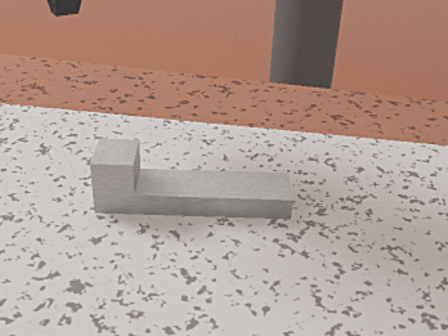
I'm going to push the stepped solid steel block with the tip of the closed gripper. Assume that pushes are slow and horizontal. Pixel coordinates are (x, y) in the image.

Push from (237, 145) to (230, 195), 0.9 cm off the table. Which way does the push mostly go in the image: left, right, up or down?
down

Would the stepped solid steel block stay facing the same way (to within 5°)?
No.
